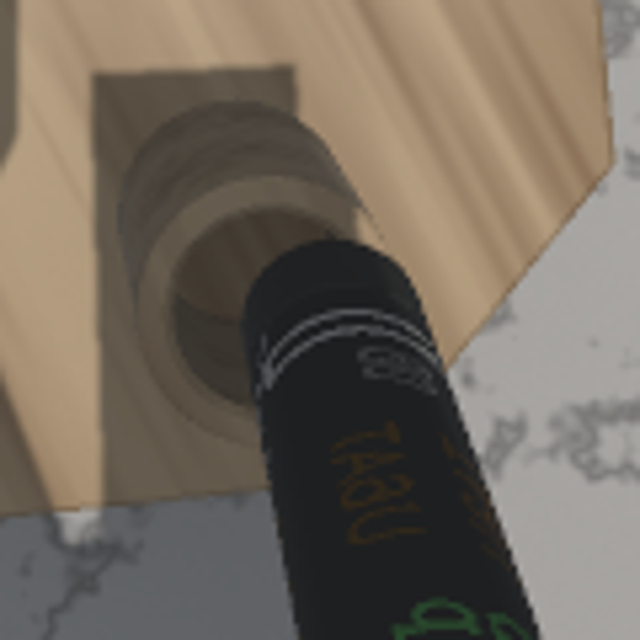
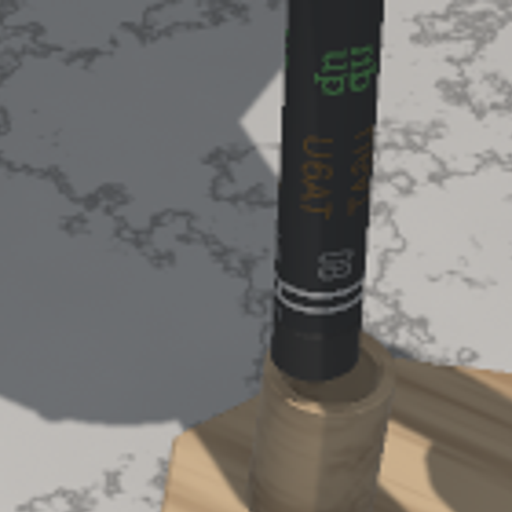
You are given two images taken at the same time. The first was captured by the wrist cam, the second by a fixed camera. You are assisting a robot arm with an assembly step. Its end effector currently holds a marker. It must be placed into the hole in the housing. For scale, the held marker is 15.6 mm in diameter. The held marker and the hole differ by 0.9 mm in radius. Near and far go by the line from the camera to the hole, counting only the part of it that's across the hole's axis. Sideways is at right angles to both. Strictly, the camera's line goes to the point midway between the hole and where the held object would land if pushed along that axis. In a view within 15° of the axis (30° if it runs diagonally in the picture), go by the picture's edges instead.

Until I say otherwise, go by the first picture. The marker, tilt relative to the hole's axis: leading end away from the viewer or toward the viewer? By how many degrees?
toward, 7.2 deg
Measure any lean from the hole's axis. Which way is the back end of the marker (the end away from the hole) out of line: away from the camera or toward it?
Away from the camera
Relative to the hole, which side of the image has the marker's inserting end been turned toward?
Right
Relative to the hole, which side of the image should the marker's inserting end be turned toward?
Left
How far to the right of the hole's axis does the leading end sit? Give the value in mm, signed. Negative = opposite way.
4.4
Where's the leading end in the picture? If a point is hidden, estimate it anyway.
[330, 320]
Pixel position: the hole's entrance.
[271, 313]
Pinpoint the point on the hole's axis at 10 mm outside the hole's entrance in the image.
[285, 348]
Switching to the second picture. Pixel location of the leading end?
[314, 359]
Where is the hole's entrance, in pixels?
[330, 367]
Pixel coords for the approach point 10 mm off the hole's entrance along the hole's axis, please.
[337, 324]
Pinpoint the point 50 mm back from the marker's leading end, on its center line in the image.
[329, 105]
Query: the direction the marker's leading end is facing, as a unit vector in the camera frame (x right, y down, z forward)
[0.03, 0.67, 0.74]
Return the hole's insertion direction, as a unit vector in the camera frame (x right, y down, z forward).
[-0.03, 0.57, 0.82]
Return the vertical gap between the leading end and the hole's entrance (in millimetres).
4.5 mm
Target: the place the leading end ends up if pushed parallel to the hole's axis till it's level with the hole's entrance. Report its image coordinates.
[311, 378]
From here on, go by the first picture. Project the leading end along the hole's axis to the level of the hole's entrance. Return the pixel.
[323, 305]
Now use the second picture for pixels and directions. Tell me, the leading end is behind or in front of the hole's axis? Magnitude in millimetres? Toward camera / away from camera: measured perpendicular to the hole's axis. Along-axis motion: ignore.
in front, 3.4 mm
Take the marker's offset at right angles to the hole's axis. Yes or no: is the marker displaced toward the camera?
Yes
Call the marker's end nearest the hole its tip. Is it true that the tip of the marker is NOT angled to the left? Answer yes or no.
yes
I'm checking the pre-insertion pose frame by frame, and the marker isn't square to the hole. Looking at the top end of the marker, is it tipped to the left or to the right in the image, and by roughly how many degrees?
To the left, about 4.5°
